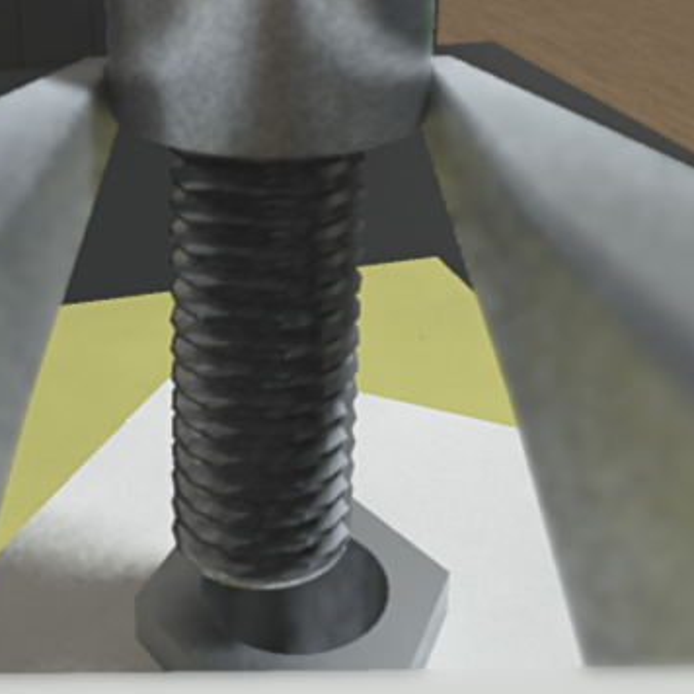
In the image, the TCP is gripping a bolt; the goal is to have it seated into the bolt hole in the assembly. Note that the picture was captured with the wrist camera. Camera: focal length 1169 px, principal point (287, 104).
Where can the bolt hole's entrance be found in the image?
(294, 584)
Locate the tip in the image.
(261, 532)
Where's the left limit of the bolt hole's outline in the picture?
(200, 583)
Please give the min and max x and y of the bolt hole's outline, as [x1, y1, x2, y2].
[200, 524, 388, 655]
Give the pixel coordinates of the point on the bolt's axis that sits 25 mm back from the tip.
(265, 330)
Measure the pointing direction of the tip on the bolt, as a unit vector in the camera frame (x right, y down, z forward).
[-0.02, 0.95, 0.30]
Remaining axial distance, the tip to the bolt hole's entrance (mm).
6.5 mm
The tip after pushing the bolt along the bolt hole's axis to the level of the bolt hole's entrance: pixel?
(261, 581)
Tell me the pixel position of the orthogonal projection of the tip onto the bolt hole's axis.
(295, 535)
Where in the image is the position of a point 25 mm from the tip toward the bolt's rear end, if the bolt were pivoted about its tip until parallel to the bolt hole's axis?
(262, 330)
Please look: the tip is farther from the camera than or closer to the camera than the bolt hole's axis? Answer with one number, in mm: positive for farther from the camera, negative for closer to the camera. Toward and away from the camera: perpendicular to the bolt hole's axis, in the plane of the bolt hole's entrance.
0.4
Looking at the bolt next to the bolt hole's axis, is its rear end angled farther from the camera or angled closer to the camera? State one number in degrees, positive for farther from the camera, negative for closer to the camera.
0
